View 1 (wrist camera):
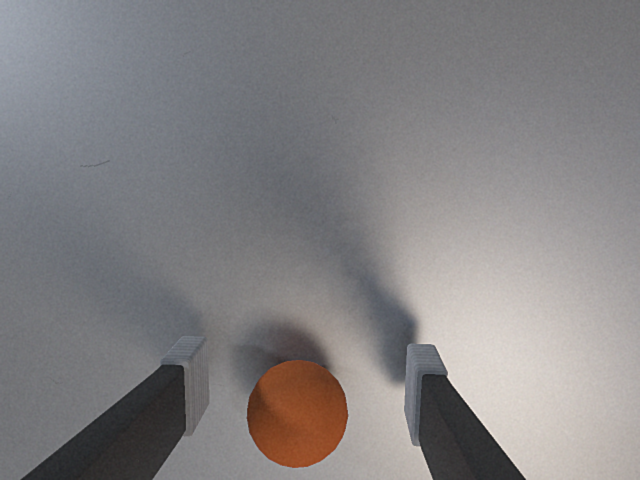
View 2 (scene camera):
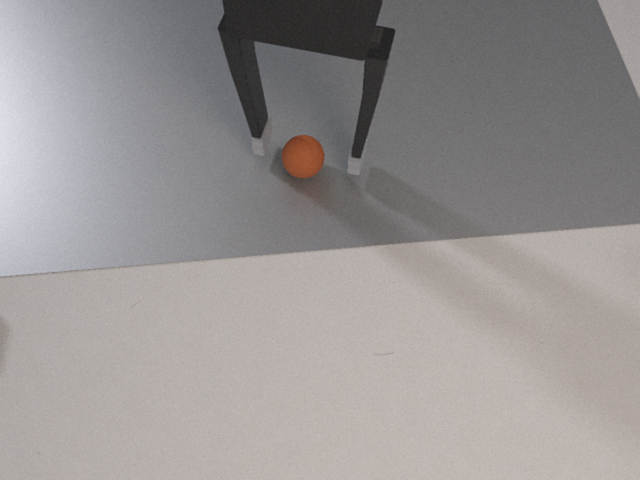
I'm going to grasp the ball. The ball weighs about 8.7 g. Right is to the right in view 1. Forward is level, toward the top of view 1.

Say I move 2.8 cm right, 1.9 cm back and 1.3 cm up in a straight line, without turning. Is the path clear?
No.
